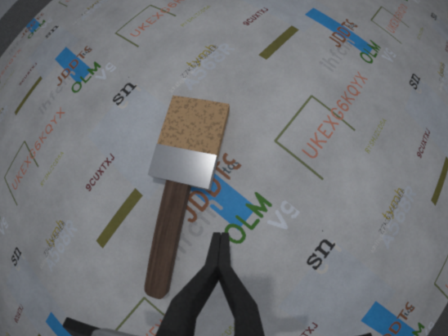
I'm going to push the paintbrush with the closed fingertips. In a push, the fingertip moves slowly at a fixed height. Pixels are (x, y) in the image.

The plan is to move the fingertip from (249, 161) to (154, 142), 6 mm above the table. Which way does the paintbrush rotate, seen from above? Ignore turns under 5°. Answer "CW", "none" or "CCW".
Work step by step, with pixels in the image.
In the image, it goes mostly left.
The center of mass is at (180, 176).
The push's line passes above the center of mass.
Pushing left, above the center of mass, turns it counterclockwise.
Answer: CCW
